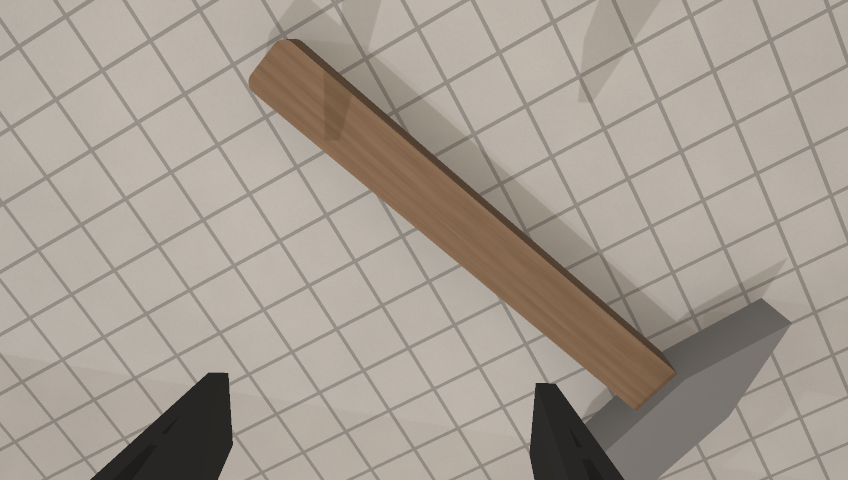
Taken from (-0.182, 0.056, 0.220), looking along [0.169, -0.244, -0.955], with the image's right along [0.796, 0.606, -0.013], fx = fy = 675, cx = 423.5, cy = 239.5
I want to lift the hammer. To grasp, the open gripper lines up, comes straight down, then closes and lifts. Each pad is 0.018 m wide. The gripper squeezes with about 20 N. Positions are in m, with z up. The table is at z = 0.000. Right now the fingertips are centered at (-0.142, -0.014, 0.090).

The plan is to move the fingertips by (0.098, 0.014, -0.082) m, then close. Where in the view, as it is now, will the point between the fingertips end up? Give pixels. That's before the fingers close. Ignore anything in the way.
(645, 409)

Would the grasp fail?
No.

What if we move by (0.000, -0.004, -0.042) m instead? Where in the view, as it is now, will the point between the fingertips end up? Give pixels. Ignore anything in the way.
(385, 342)

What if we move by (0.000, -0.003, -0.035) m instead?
(384, 351)
